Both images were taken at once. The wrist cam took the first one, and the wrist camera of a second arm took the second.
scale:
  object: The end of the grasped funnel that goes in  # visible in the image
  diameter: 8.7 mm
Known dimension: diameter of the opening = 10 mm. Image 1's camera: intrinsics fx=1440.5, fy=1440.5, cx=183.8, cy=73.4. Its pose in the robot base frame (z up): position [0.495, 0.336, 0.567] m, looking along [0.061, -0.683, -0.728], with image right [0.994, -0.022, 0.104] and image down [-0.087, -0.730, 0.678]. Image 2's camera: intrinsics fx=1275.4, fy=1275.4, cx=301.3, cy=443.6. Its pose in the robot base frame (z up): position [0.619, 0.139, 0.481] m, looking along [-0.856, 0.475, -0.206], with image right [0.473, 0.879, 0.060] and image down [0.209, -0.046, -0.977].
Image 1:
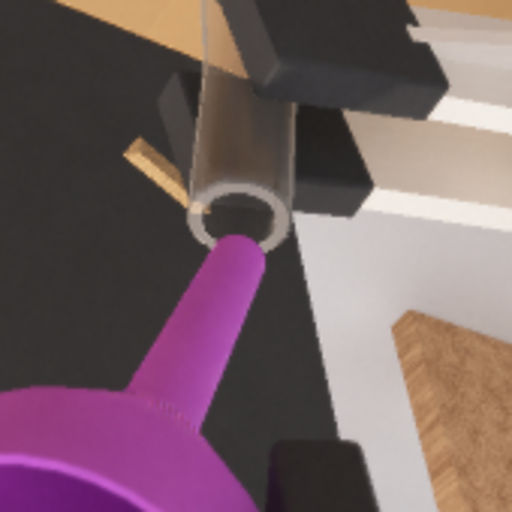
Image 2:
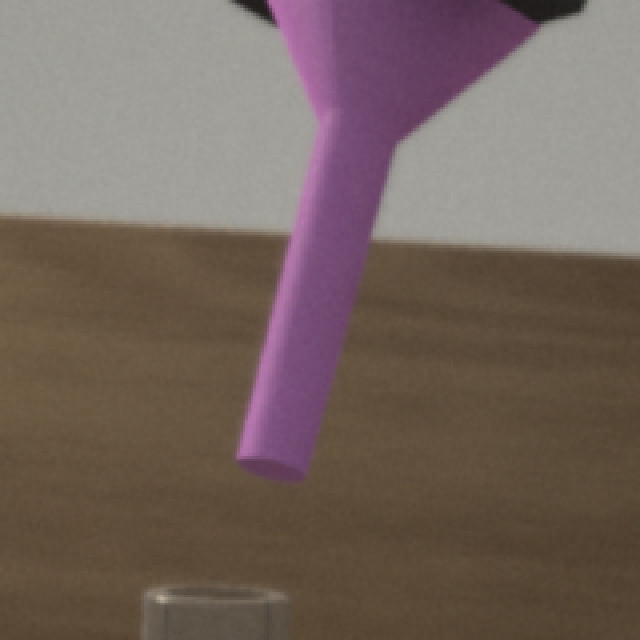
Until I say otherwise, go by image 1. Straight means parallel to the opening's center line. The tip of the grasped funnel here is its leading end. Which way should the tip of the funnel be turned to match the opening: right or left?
Left
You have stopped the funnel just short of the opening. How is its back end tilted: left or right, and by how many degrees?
Left, 11°
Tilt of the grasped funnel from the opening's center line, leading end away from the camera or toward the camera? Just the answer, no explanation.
Away
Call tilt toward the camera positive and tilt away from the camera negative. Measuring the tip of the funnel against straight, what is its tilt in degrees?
-18°
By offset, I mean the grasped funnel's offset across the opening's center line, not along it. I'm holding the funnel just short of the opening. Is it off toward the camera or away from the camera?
It's off toward the camera.
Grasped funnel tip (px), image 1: [238, 260]
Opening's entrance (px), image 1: [239, 220]
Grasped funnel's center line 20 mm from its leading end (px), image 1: [198, 338]
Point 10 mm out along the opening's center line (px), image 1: [234, 274]
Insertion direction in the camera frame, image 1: [0.08, -0.61, 0.79]
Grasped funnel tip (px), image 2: [271, 469]
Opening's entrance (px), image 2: [218, 593]
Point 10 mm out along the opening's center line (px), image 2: [223, 490]
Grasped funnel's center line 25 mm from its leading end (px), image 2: [328, 246]
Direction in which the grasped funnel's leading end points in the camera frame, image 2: [-0.23, 0.92, -0.30]
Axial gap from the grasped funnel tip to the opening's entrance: 12.2 mm
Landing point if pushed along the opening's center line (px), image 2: [264, 593]
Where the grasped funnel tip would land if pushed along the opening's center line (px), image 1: [243, 194]
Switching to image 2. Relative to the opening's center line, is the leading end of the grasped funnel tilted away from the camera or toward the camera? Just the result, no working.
Toward
